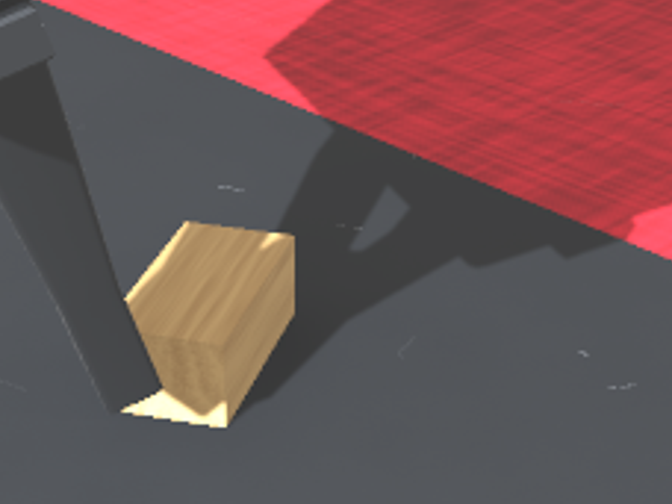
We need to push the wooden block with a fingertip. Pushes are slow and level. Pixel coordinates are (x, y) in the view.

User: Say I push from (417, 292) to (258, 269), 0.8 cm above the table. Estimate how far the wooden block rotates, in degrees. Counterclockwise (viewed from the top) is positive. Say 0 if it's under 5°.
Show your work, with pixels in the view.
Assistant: In the view, it goes mostly left.
The center of mass is at (204, 319).
The push's line passes above the center of mass.
Pushing left, above the center of mass, turns it counterclockwise.
Answer: 30
